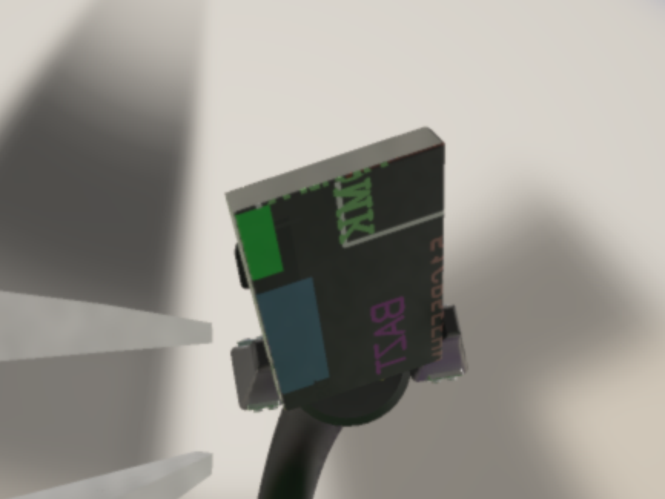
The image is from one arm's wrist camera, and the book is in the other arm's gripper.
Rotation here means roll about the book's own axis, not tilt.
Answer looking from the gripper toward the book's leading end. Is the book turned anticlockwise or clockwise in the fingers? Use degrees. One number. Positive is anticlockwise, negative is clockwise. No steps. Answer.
-11
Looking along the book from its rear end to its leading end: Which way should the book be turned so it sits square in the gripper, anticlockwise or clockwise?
anticlockwise
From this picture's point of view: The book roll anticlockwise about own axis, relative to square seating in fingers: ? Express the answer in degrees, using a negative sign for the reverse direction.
11
